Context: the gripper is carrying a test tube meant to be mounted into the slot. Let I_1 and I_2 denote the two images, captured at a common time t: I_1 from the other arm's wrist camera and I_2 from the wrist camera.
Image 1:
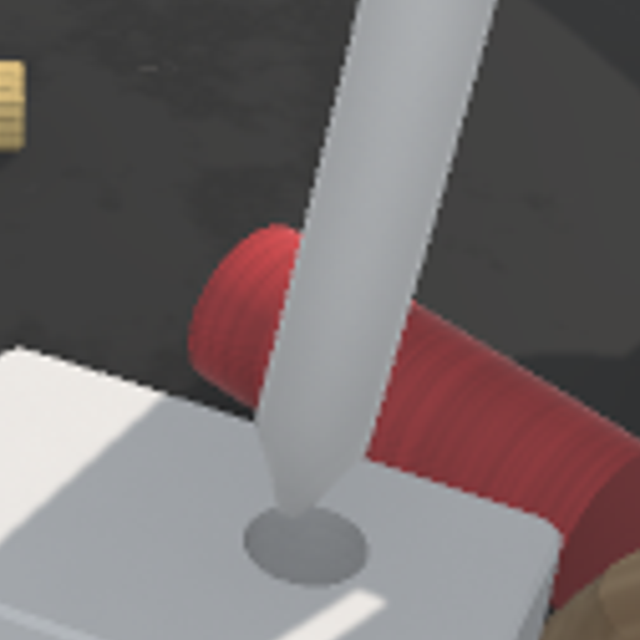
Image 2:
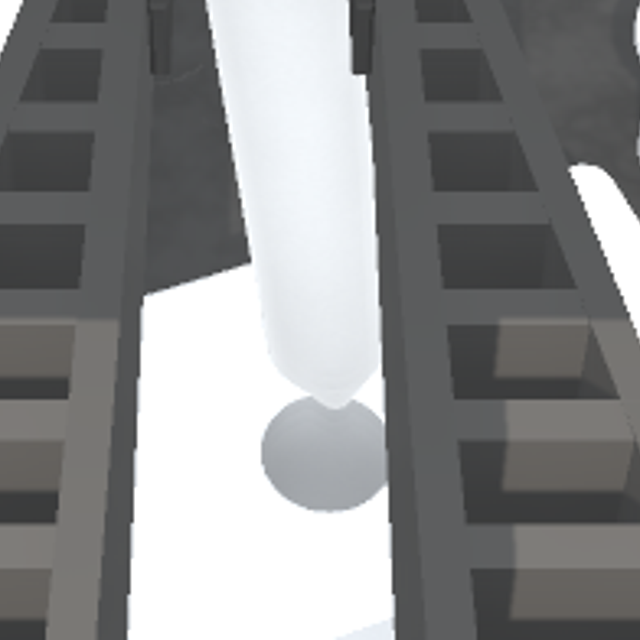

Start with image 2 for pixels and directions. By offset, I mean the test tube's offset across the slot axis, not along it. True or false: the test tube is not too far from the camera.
False
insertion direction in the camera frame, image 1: [-0.01, 0.73, 0.68]

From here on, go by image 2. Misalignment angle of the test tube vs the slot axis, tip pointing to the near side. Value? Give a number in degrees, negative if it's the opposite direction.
-2.1

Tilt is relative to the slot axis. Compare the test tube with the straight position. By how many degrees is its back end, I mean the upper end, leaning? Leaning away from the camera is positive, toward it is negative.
-2.1°
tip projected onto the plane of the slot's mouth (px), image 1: (284, 551)

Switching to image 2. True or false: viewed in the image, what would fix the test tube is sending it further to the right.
False
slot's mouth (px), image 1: (306, 544)
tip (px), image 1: (290, 507)

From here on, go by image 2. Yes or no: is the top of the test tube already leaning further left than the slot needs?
yes

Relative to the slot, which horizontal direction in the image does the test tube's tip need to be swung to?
Left
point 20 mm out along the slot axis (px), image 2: (331, 343)
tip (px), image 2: (335, 396)
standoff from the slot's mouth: 6.3 mm
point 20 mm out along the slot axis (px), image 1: (327, 401)
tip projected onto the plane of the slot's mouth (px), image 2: (334, 428)
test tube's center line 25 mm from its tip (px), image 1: (339, 330)
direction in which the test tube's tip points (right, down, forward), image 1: [-0.09, 0.69, 0.72]
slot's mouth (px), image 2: (327, 451)
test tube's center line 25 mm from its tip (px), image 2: (317, 258)
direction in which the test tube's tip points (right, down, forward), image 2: [0.10, 0.72, 0.69]
